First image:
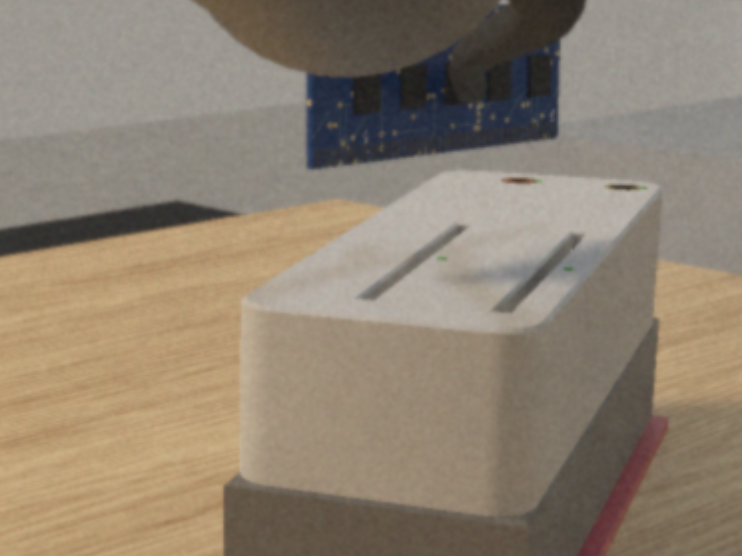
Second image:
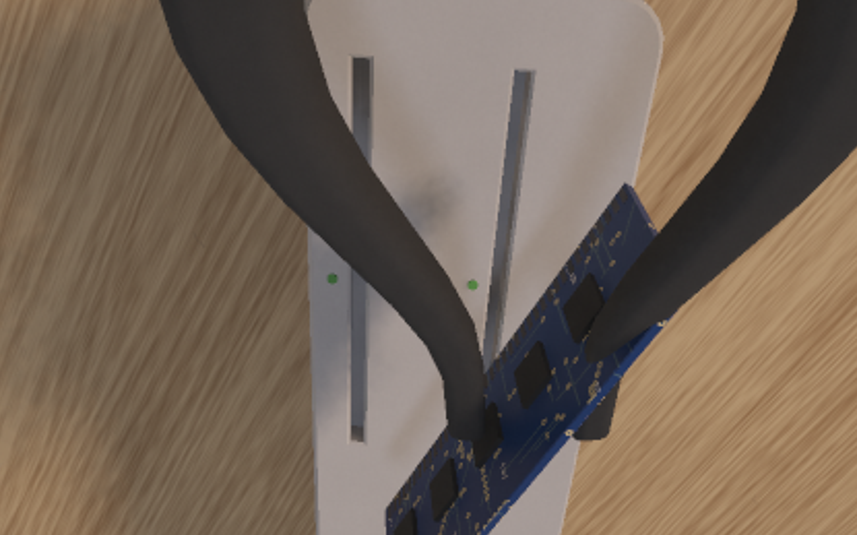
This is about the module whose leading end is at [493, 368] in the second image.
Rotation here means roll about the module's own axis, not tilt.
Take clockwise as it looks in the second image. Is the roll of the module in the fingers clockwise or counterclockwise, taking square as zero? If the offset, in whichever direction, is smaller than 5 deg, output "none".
clockwise

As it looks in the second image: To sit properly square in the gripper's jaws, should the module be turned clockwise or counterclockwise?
counterclockwise
